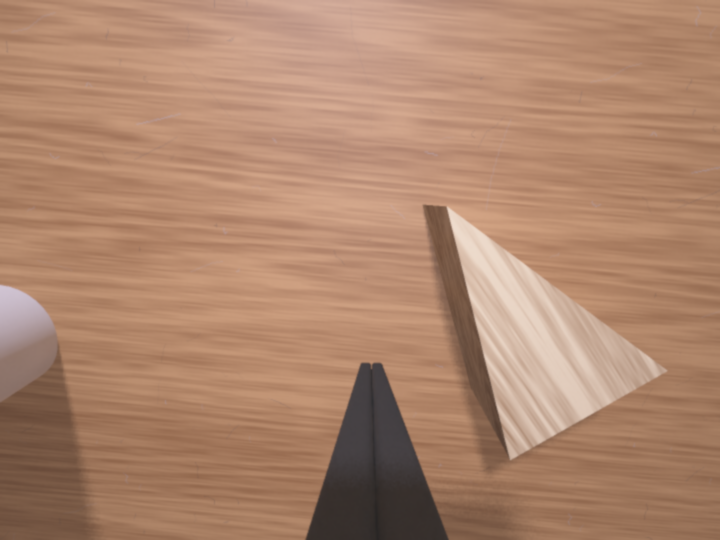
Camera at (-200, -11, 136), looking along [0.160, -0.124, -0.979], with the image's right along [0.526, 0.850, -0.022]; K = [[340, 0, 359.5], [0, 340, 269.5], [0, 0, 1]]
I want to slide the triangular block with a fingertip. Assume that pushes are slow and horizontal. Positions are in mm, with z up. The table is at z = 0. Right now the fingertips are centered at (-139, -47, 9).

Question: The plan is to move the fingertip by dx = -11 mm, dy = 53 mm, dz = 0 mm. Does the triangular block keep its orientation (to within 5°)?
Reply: No

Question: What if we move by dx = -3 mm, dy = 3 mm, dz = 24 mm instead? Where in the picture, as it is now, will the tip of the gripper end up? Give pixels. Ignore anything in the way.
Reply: (375, 402)

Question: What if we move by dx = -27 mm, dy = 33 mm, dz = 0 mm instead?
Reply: (407, 282)

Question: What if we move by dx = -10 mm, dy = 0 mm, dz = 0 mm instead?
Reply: (358, 359)
